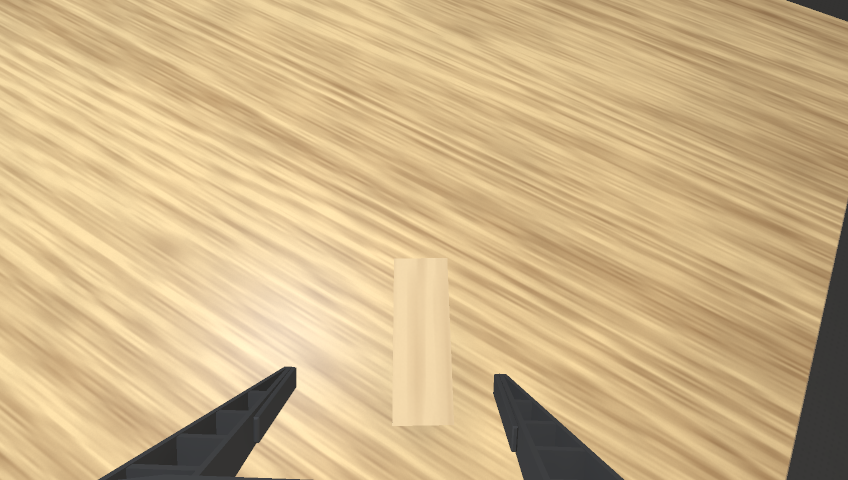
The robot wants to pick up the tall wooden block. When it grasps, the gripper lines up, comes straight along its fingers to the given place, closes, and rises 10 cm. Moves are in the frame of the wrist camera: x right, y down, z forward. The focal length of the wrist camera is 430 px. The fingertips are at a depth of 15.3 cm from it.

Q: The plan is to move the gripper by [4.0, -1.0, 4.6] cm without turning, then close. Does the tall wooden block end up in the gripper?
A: No.
